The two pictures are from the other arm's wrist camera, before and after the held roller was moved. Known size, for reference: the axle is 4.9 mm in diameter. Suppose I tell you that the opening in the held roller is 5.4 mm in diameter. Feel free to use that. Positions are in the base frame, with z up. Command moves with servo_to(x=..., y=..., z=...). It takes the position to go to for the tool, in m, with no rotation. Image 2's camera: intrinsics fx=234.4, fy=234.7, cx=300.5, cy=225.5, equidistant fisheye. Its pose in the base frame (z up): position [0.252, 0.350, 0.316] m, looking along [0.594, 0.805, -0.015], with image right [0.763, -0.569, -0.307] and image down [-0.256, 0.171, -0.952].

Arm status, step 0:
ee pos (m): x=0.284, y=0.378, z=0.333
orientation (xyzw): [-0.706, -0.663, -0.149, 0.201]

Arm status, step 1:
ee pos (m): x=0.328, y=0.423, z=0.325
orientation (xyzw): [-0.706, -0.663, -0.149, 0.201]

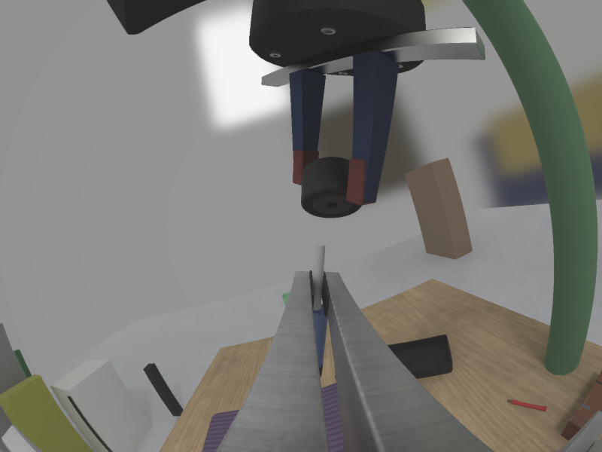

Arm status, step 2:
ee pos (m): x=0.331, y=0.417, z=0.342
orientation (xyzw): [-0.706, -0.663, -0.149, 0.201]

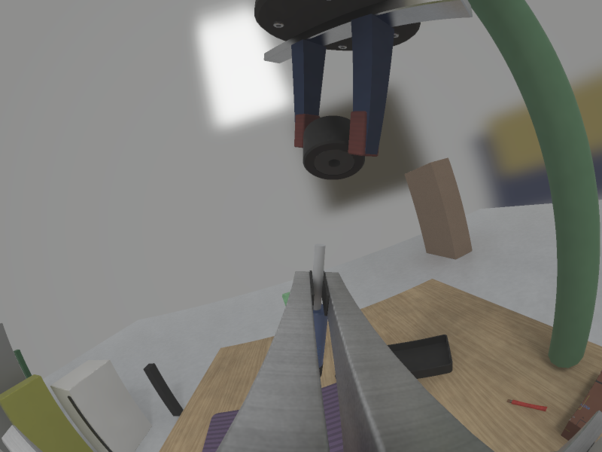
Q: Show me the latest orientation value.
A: [-0.706, -0.663, -0.149, 0.201]
